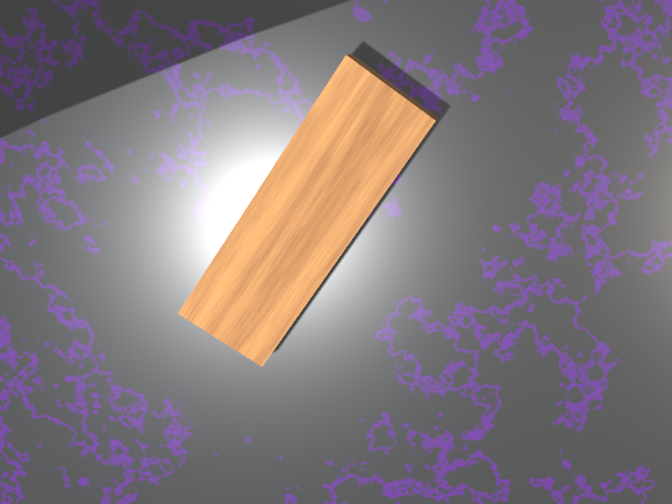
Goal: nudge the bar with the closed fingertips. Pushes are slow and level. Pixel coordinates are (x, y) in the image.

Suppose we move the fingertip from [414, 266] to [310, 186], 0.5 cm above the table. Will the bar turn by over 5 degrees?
Yes
